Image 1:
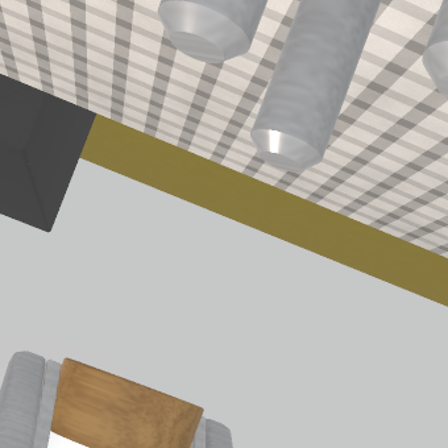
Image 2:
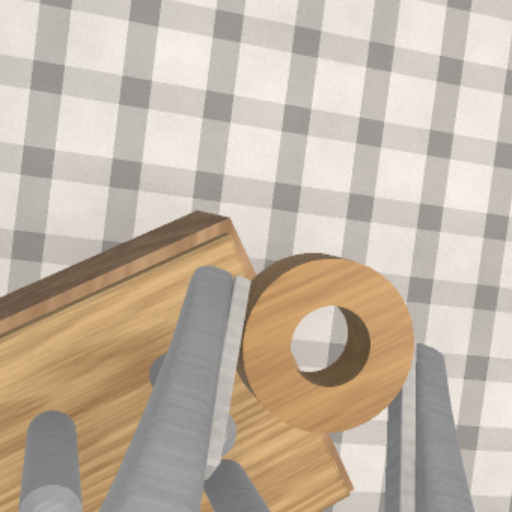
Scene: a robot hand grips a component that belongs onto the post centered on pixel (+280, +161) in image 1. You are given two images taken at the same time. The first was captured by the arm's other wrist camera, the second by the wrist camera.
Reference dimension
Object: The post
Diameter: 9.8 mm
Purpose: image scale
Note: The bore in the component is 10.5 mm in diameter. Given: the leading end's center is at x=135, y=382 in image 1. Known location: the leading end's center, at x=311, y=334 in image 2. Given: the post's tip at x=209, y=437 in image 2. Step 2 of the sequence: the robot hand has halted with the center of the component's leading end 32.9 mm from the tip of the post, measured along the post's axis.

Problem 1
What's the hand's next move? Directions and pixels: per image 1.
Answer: Shift the component 8 mm to the right and 22 mm toward the viewer. Then push it straight on.
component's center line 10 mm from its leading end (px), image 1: x=111, y=444
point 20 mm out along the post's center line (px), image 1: x=226, y=306
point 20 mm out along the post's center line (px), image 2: x=228, y=469
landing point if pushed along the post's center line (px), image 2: x=264, y=305
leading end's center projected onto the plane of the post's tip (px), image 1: x=210, y=182
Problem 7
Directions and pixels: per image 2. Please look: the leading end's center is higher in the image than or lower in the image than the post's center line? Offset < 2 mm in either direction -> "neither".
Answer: higher
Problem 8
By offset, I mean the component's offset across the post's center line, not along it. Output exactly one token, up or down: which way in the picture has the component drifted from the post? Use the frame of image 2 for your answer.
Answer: up
